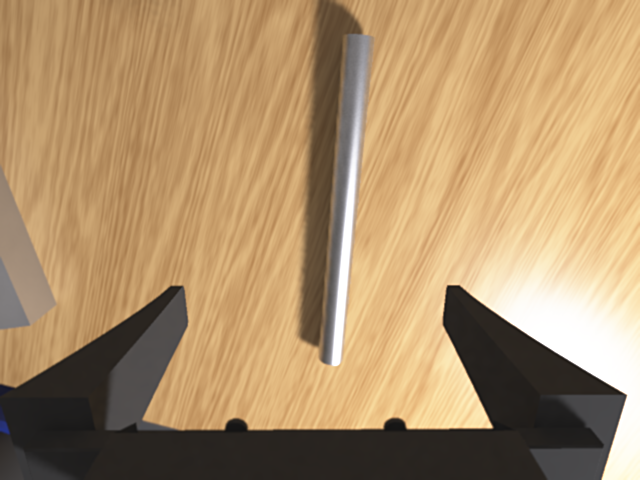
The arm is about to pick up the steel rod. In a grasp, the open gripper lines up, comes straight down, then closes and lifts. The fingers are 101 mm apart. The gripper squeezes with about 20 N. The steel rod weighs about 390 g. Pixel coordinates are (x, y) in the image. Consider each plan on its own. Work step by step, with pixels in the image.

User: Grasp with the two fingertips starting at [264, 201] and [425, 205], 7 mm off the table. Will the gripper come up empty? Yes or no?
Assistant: Way in: clear.
The fingers overlap it by 11 mm from their tips.
Width at the pads: 17 mm
Once gripped, the pads press on it head-on.
Weight: about 390 g
Center of mass: [342, 218], 9 mm horizontally from the middle of where it's gripped
The pads can hold that.
Answer: No

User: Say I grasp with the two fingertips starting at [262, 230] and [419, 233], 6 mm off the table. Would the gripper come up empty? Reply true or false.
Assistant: Way in: clear.
The fingers overlap it by 11 mm from their tips.
Width at the pads: 17 mm
Once gripped, the pads press on it head-on.
Weight: about 390 g
Center of mass: [342, 218], 10 mm horizontally from the middle of where it's gripped
The pads can hold that.
Answer: false
